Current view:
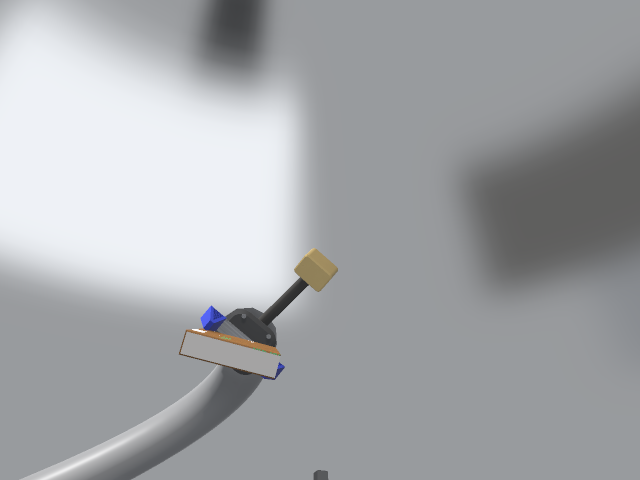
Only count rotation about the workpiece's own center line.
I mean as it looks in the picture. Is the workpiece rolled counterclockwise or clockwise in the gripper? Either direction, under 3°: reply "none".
Counterclockwise

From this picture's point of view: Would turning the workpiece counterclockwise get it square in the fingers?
No

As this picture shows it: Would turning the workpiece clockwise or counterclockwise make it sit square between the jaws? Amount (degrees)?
24° clockwise
